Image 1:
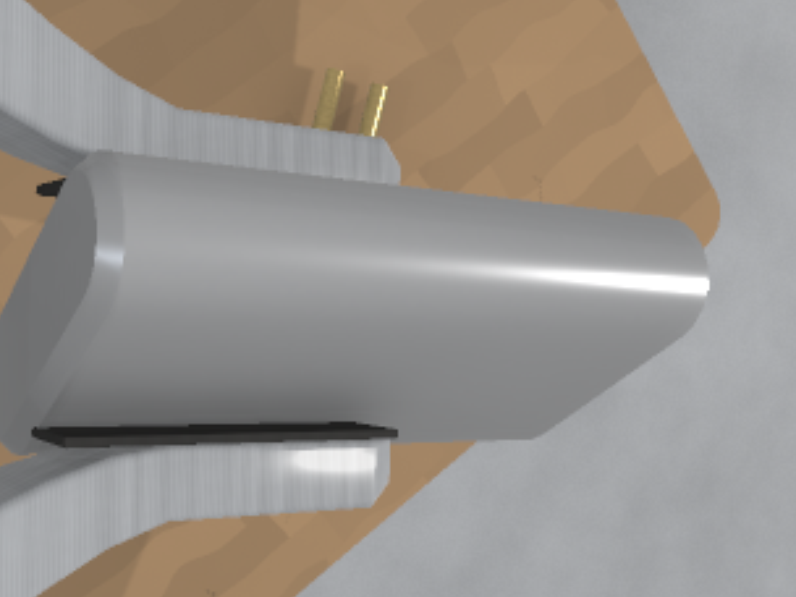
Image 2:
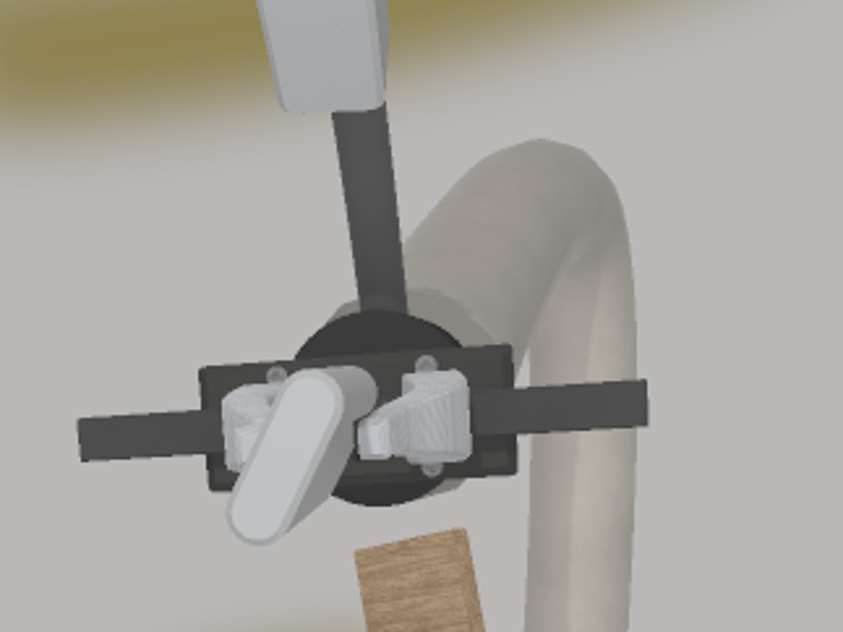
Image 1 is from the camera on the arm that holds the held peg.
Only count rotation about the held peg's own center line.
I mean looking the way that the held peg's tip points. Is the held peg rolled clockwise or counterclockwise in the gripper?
counterclockwise

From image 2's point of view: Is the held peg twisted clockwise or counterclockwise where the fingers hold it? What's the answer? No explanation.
clockwise

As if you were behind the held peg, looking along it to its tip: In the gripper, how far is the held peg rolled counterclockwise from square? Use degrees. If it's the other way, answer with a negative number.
+30
